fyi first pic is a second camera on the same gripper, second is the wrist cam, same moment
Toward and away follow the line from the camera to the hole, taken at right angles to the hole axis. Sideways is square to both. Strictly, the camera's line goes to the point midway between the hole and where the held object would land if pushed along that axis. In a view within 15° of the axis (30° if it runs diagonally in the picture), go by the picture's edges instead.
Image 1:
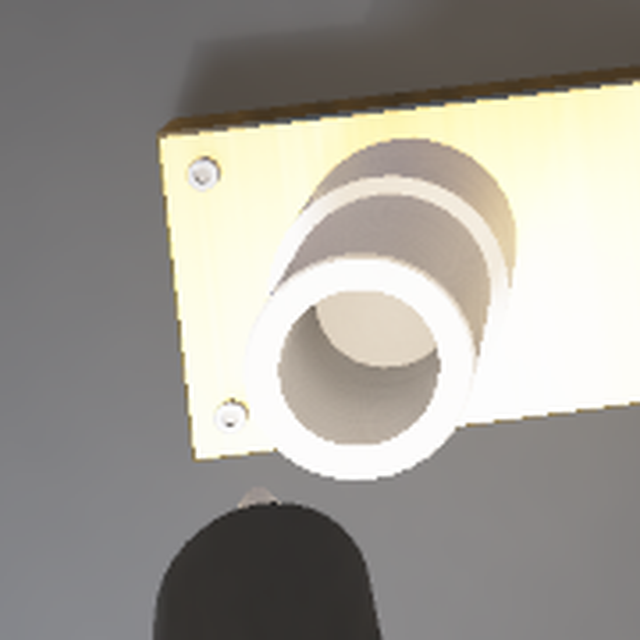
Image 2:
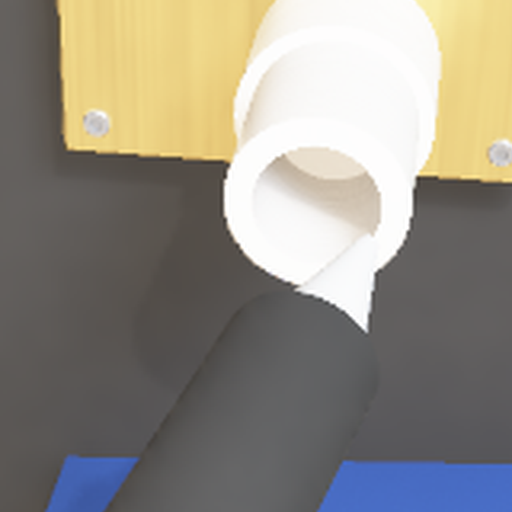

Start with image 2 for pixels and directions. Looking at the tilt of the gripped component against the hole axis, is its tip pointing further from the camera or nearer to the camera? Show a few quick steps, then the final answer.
If it were straight, the gripped component would be seen about 29° from end-on
It's seen about 33° from end-on
Its back end leans 33 - 29 = 4° further from the camera, so its tip points nearer to the camera
Answer: nearer
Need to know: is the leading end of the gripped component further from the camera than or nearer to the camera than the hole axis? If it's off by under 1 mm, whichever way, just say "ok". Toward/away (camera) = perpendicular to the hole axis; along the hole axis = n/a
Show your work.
Image 2: tip at [368, 244], hole at [316, 206]
Image 1: tip at [257, 499], hole at [359, 368]
Let g be the gap along the axis, d the offset away from image 2's camera, and s the offset to the right in image 2
s ≈ 6.8 mm
In image 2 it looks 3.0 mm out along the axis: 0.47 g + 0.88 d - 0.03 s = 3.0
In image 1 it looks 13.7 mm out along the axis: 0.34 g - 0.88 d + 0.34 s = 13.7
Solving: g = 18.0 mm, d = -6.0 mm
Answer: nearer
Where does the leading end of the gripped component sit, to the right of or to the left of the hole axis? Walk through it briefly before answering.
Tip at [368, 244], hole at [316, 206]
Gap along the axis ≈ 18.1 mm
Pushed straight in, it lands at [378, 173]
Its miss has a component of 55.6 px to the right
Scale that way ≈ 8.17 px/mm
Offset = 55.6 / 8.17 = 6.8 mm
Answer: right
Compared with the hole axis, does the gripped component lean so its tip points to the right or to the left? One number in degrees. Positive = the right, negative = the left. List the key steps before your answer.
Tip at [368, 244]
30 mm back along its center line: [285, 388]
If it were straight, that would be at [347, 390]
The difference has a component of 61.2 px to the left
At about 10.13 px/mm, that's 61.2 / 10.13 = 6.0 mm
Its back end leans asin(6.0 / 30) = 12° that way, so its tip points to the right
Answer: +12
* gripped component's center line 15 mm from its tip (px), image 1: [261, 560]
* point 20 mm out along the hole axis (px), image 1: [329, 442]
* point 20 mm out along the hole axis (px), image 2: [299, 287]
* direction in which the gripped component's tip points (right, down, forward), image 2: [0.31, -0.55, 0.77]
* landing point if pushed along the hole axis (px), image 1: [290, 427]
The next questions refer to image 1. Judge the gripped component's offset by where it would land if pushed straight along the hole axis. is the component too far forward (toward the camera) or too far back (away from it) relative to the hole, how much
too far back, 8.1 mm
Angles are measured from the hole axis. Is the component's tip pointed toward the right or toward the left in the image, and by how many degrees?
Toward the left, 10°
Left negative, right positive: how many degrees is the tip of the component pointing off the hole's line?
-10°
